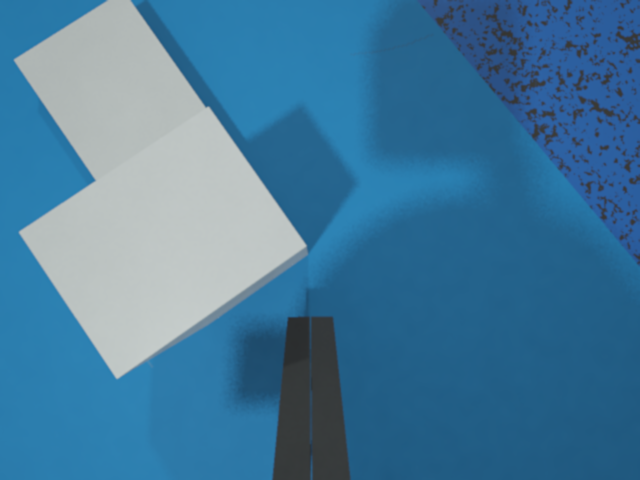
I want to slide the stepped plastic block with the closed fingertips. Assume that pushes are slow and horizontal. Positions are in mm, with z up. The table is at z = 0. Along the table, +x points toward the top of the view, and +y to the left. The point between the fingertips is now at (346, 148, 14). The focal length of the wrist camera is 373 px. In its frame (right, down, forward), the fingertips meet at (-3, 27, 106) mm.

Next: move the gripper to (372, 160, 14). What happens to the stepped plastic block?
It slides, and turns counterclockwise by about 10° (seen from above).

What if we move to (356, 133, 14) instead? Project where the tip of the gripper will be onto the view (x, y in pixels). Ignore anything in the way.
(361, 302)

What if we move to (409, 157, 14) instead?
(279, 120)
